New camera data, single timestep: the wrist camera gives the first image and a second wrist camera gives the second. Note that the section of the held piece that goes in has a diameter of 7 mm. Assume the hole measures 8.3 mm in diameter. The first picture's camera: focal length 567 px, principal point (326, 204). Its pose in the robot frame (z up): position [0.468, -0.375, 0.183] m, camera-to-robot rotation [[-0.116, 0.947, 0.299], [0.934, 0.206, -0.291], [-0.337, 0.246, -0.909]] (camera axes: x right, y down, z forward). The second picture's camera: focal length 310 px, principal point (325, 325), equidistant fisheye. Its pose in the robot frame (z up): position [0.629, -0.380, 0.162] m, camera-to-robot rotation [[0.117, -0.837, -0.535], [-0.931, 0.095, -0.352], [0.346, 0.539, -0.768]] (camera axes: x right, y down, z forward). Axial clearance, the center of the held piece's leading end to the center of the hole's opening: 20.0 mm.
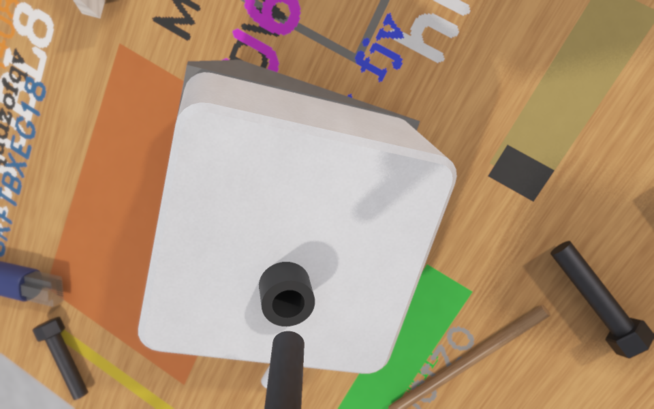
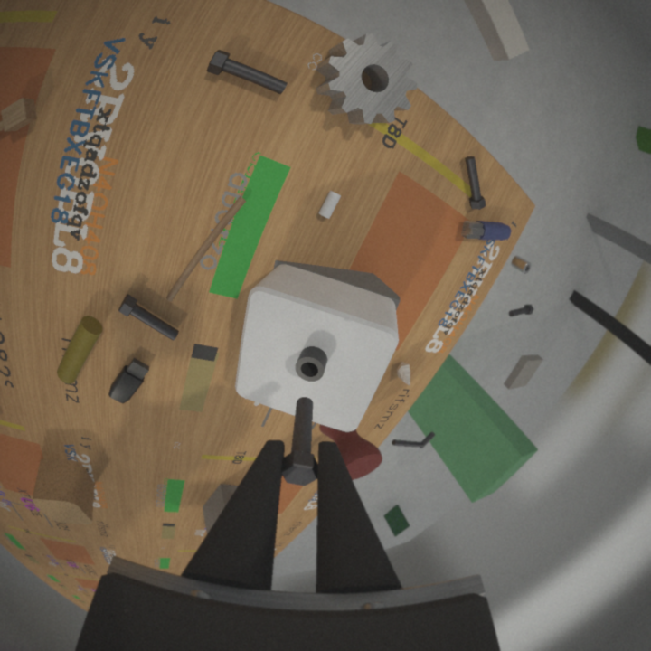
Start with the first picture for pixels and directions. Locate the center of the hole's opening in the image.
(288, 304)
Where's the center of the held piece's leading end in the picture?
(288, 343)
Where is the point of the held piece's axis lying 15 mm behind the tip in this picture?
(284, 393)
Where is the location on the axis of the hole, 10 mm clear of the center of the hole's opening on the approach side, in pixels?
(293, 327)
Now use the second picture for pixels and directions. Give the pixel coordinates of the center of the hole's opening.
(309, 369)
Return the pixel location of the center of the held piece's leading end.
(304, 403)
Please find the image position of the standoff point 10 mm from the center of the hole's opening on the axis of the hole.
(304, 382)
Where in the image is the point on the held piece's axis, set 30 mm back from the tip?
(300, 458)
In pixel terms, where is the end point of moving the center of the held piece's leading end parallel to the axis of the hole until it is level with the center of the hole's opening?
(314, 375)
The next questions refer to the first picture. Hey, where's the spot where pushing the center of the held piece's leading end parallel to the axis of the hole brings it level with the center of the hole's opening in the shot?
(279, 294)
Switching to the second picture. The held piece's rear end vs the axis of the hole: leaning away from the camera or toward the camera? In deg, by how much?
toward, 4 degrees
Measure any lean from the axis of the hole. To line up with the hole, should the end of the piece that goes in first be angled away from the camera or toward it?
toward
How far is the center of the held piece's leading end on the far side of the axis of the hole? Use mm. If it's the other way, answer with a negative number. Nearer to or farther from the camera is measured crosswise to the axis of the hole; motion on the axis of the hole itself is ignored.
2
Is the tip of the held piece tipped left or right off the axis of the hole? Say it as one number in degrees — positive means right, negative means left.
-9
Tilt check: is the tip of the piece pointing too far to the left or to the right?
left
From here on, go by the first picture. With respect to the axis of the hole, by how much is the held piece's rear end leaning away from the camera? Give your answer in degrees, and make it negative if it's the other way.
0
